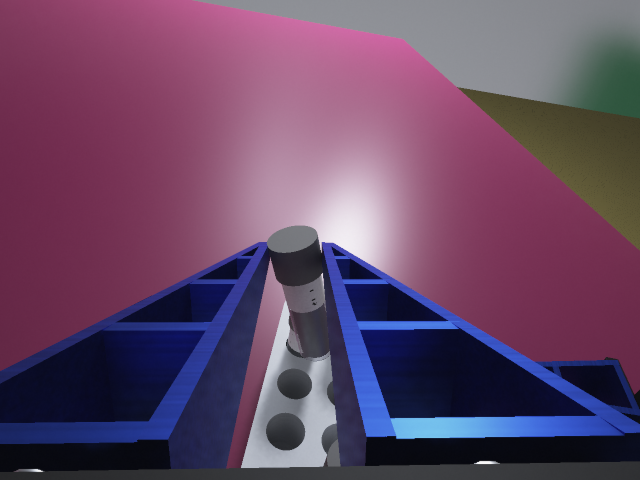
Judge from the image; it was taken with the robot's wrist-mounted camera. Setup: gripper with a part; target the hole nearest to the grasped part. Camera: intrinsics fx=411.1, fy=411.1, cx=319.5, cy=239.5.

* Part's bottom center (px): (317, 348)
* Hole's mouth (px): (294, 383)
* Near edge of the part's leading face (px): (314, 361)
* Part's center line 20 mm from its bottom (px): (308, 308)
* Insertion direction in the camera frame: [-0.17, 0.81, 0.57]
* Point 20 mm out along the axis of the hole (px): (301, 352)
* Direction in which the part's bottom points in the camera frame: [0.16, 0.85, 0.51]
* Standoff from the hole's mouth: 28.0 mm
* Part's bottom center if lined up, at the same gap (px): (304, 339)
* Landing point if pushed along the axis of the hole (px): (306, 392)
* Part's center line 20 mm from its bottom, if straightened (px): (327, 311)
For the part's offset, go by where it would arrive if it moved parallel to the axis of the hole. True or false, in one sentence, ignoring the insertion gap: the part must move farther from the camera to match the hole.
True, it must move farther from the camera.
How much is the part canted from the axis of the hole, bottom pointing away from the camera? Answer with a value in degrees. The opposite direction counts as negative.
-1
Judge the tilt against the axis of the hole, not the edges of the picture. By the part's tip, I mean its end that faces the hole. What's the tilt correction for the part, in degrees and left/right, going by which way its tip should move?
19° left
